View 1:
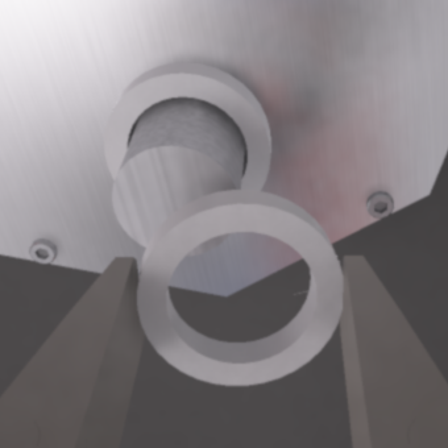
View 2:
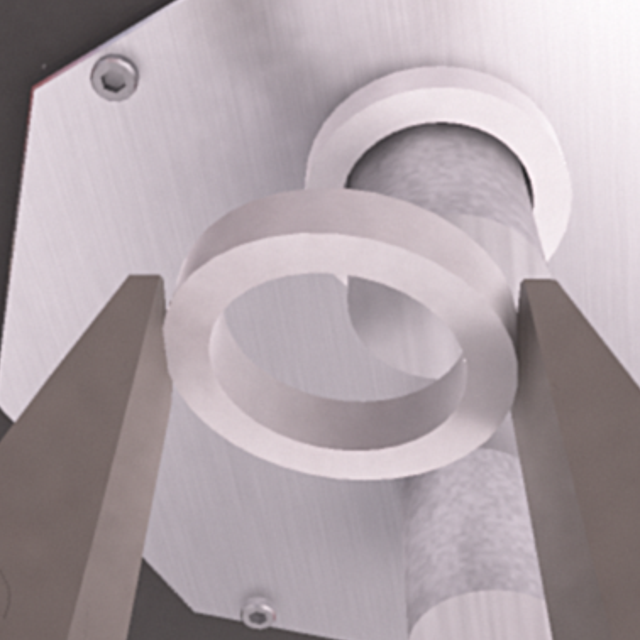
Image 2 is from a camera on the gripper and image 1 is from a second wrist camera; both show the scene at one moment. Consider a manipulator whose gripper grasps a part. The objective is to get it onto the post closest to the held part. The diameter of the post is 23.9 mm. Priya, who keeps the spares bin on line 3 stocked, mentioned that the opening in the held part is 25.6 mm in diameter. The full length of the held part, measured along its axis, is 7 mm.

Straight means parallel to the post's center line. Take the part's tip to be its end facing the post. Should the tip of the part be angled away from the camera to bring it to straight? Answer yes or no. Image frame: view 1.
no

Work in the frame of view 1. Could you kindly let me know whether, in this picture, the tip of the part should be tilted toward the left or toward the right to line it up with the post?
The tip should be tilted toward the right.

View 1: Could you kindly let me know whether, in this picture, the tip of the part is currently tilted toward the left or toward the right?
The tip is tilted toward the left.

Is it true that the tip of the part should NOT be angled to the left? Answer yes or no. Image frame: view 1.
yes

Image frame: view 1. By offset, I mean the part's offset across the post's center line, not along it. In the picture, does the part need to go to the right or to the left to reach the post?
It needs to go to the left.

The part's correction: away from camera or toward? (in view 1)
Toward the camera.
